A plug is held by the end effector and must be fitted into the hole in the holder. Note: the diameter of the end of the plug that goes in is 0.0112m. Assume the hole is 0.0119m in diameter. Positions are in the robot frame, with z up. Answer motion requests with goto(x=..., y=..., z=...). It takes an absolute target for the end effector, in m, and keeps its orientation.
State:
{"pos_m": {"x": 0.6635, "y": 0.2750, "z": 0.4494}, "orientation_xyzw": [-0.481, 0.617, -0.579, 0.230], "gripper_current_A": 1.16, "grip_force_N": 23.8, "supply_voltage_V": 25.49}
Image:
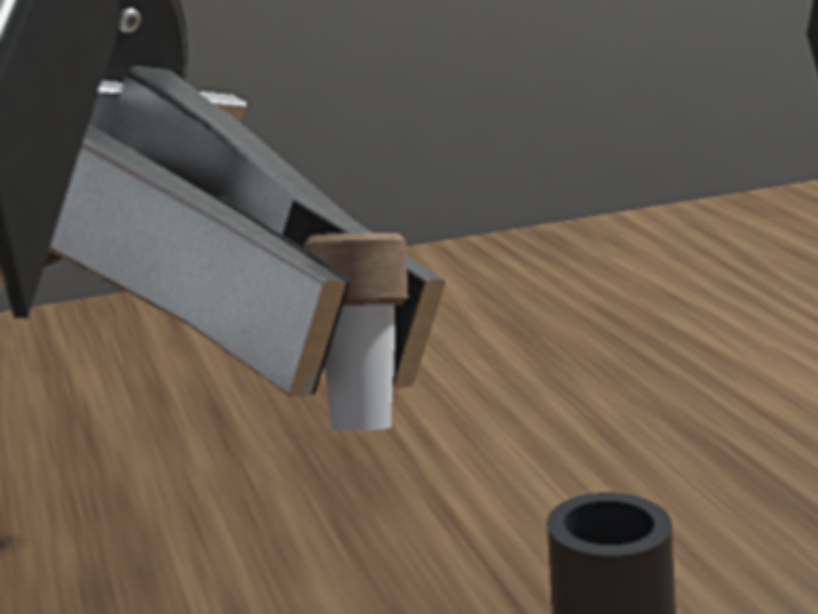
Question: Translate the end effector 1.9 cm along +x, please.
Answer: goto(x=0.6825, y=0.2750, z=0.4494)
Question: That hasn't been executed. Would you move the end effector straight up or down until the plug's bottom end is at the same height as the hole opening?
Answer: goto(x=0.6635, y=0.2750, z=0.4468)
